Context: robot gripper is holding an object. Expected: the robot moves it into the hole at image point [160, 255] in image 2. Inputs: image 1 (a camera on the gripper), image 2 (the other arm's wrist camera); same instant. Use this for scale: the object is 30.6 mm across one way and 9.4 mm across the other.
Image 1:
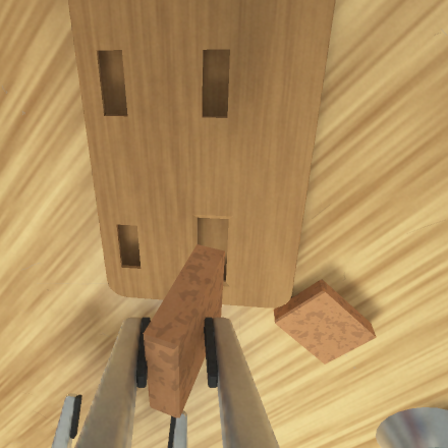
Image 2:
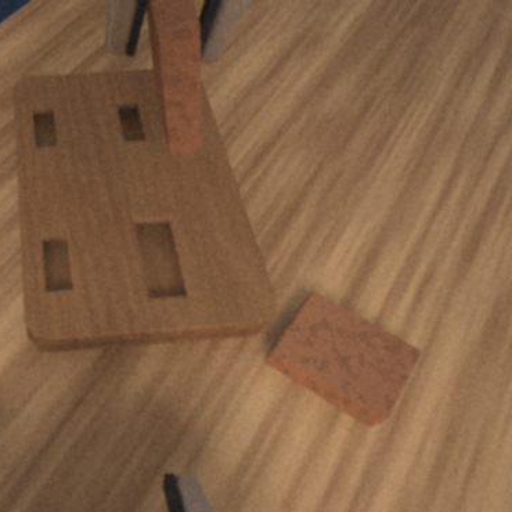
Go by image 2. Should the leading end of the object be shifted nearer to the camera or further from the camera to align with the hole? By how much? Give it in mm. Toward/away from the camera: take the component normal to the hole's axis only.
18.9 mm nearer
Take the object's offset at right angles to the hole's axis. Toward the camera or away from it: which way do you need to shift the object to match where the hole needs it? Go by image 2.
Toward
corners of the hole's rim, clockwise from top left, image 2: (135, 221), (169, 219), (187, 293), (149, 296)
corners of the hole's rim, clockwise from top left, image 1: (196, 218), (228, 220), (225, 283), (197, 281)
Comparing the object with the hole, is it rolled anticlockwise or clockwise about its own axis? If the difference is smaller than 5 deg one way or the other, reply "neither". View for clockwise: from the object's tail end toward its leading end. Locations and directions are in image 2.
neither
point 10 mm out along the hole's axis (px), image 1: (210, 265)
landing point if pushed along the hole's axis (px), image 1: (216, 215)
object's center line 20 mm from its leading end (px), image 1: (188, 325)
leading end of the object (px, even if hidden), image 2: (177, 119)
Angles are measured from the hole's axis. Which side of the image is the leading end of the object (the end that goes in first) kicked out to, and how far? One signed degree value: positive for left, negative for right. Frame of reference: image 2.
-13°
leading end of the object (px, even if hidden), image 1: (210, 281)
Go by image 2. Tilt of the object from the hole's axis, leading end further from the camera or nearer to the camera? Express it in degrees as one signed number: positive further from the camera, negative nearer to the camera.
8
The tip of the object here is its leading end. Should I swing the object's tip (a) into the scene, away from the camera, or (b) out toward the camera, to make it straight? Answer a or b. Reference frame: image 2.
b
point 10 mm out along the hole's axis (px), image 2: (164, 238)
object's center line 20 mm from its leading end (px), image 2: (173, 61)
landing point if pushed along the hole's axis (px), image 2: (156, 216)
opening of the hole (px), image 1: (212, 252)
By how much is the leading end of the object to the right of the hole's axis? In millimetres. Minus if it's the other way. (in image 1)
0.5
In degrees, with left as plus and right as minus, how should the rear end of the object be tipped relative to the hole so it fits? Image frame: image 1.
-15°
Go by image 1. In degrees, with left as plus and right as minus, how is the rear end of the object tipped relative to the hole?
+15°
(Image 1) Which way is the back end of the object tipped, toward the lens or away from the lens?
Away from the lens
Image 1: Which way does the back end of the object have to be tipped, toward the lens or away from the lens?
Toward the lens
